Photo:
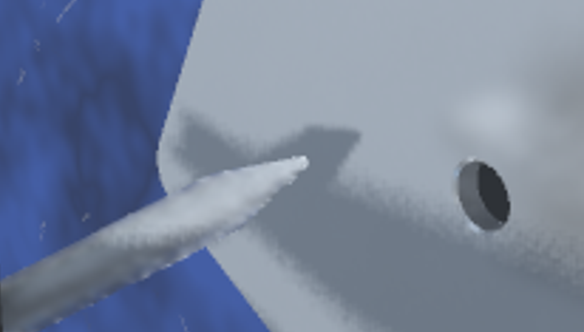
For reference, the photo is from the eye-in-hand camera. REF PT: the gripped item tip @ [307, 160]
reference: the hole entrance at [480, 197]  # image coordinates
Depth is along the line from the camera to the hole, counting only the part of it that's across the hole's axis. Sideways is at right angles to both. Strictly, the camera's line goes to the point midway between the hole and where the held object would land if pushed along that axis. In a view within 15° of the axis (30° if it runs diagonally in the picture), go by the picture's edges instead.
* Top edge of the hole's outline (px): [468, 162]
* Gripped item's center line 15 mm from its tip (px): [145, 242]
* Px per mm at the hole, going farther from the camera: 8.5
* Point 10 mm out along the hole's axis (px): [387, 227]
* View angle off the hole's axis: 48 deg
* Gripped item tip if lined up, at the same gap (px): [404, 222]
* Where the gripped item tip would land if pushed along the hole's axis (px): [381, 138]
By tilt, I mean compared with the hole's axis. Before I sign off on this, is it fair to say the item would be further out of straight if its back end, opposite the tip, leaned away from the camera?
Yes
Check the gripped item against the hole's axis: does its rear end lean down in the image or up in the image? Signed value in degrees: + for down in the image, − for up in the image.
10
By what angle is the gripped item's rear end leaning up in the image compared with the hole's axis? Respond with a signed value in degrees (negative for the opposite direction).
-10
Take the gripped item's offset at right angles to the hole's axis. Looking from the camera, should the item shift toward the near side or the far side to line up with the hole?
Near side
